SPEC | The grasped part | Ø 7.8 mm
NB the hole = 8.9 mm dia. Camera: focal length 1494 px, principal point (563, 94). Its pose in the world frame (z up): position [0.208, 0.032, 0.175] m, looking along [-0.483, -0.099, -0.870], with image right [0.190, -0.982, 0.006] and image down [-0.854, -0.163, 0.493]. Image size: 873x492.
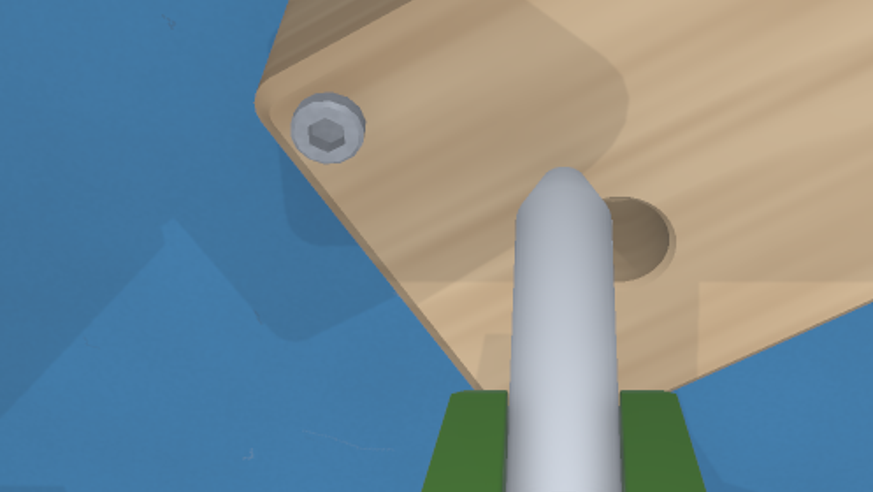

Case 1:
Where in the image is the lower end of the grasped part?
(563, 183)

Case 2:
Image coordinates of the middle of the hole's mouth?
(618, 244)

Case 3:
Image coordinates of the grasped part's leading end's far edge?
(564, 200)

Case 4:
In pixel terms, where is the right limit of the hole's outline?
(669, 242)

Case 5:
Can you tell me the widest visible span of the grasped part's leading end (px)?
45

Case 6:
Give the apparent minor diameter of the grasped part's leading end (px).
34

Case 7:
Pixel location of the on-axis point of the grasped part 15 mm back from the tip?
(563, 315)

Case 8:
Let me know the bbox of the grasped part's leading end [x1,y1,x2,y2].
[541, 166, 586, 200]

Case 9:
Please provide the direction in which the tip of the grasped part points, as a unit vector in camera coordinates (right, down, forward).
[0.00, -0.61, 0.79]

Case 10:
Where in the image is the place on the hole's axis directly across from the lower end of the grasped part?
(619, 257)

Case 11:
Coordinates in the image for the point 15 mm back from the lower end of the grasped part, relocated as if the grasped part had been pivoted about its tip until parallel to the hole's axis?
(564, 293)

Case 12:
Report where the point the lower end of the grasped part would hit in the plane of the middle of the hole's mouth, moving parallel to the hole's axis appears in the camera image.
(563, 171)

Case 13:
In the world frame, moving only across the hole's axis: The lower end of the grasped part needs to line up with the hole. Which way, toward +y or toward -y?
-y

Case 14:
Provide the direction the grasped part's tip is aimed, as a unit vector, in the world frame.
[0.14, 0.02, -0.99]

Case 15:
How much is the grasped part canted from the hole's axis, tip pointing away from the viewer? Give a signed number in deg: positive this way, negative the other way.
-8

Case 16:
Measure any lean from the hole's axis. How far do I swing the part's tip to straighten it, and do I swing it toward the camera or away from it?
8°, away from the camera

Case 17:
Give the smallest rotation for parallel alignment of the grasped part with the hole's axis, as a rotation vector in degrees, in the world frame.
[-1, 8, 0]

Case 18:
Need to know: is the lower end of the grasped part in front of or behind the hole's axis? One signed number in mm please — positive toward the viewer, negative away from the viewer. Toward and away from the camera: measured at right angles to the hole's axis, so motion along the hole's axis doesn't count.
7.7

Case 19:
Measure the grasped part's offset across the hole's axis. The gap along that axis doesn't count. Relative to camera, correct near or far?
Far

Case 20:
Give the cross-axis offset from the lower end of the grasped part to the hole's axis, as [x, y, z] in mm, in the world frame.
[-6.5, -6.1, 0.0]

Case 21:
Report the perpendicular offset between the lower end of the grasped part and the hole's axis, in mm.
8.9
